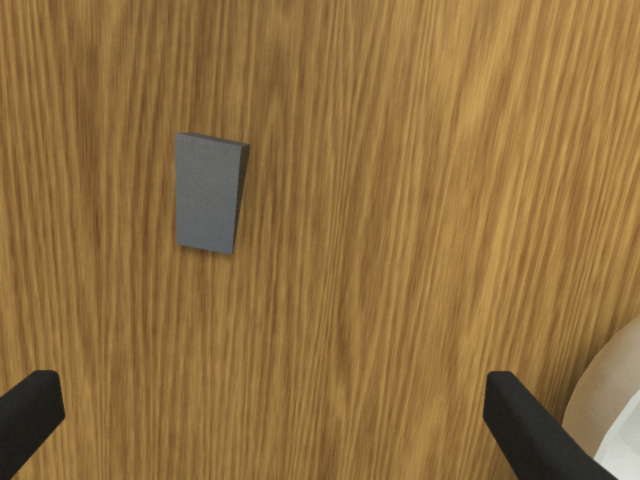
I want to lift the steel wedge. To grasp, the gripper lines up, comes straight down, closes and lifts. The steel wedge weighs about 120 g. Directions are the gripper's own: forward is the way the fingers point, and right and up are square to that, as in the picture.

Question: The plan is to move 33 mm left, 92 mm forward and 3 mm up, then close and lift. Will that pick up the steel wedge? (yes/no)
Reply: no

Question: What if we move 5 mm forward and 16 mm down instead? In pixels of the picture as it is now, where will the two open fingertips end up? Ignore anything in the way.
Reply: (82, 439) and (470, 439)

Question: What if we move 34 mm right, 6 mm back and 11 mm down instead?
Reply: (206, 452) and (638, 453)

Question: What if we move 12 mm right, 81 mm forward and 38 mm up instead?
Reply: (196, 187) and (448, 188)

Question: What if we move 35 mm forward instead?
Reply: (125, 329) and (443, 330)

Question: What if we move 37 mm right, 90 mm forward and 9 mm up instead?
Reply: (264, 252) and (495, 252)
